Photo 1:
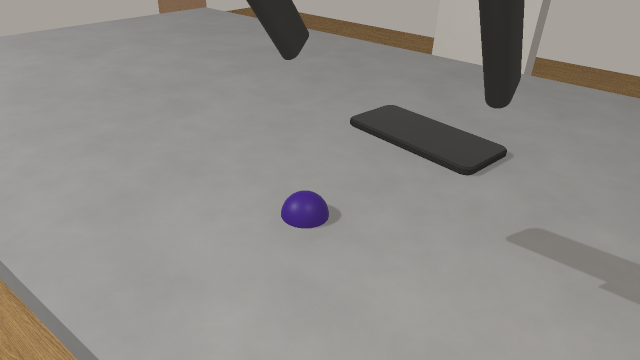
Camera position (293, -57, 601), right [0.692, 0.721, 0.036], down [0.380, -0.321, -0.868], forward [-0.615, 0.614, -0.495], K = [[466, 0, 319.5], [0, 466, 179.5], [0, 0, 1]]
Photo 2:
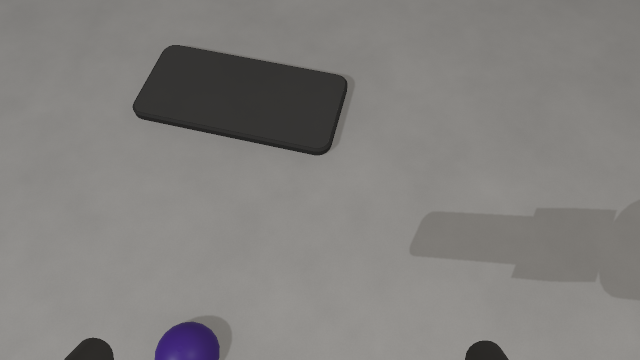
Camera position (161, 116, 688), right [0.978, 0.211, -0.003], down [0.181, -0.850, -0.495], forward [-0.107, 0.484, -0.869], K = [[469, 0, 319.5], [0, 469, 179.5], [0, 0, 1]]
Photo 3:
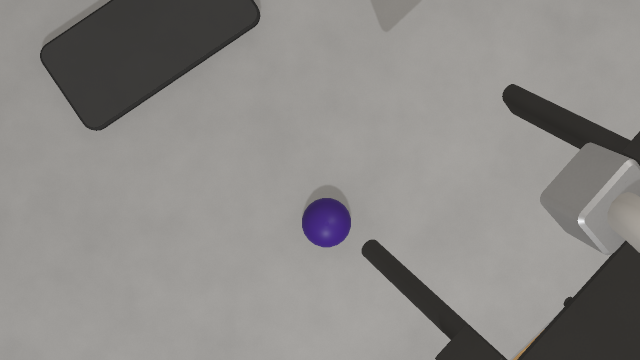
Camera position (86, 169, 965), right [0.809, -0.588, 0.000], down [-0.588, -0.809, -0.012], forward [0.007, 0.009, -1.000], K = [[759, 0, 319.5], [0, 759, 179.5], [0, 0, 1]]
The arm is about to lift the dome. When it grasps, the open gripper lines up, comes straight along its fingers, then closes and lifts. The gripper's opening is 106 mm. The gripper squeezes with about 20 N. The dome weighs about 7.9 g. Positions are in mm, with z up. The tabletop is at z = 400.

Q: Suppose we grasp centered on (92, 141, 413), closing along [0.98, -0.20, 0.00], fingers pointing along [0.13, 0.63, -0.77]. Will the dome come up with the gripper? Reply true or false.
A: false
